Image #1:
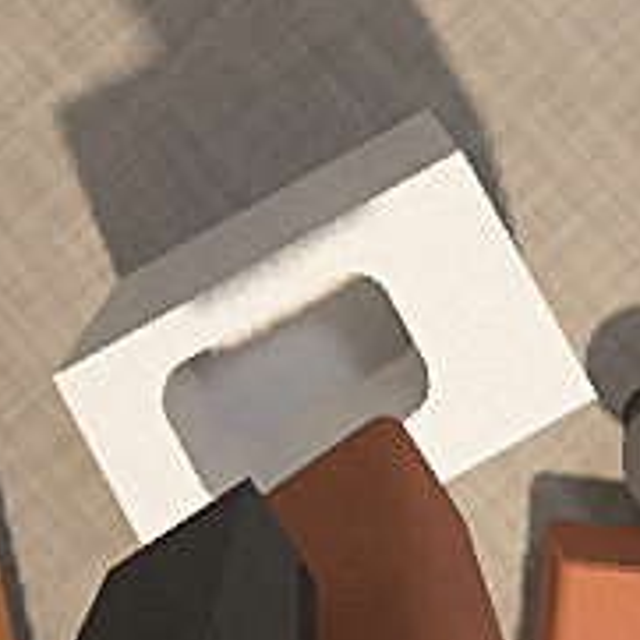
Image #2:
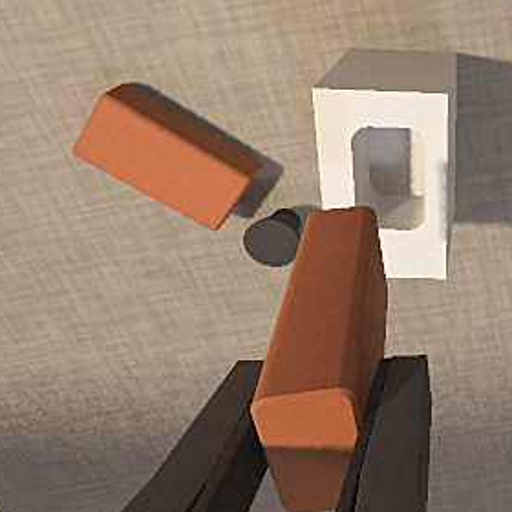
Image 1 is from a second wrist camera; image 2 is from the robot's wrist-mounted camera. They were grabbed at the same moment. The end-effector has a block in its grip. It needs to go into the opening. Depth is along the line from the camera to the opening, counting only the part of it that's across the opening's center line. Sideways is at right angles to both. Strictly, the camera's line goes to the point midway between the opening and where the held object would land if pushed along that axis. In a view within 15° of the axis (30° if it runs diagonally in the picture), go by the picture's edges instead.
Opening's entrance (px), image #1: (295, 389)
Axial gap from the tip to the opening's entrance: 36.6 mm
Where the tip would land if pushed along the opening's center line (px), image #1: (318, 406)
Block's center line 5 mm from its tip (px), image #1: (316, 573)
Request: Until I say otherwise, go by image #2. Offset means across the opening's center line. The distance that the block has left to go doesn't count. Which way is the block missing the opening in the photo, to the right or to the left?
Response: It's missing it to the left.
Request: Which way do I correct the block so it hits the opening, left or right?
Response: right
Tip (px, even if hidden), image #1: (317, 552)
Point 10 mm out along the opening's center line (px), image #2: (383, 196)
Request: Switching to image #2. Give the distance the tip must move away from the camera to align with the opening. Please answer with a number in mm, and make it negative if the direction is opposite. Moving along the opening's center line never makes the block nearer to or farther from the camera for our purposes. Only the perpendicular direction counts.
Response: -2.6
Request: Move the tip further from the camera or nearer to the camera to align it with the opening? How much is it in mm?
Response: Nearer, 2.6 mm
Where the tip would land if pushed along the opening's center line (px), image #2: (377, 184)
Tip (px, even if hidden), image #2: (349, 256)
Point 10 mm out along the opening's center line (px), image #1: (293, 420)
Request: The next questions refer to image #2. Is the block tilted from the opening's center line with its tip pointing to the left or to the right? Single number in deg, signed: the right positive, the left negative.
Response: -7
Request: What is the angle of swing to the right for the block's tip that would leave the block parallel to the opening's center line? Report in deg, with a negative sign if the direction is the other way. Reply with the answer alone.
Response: +7
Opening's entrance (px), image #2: (389, 180)
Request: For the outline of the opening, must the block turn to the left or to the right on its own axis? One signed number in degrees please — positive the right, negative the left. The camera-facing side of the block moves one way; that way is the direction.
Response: +5
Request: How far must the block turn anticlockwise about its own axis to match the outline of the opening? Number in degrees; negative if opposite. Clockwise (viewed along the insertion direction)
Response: -5
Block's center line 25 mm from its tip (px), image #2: (337, 334)
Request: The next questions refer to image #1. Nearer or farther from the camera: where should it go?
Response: nearer
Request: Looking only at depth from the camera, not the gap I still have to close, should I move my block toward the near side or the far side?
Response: Toward the near side.
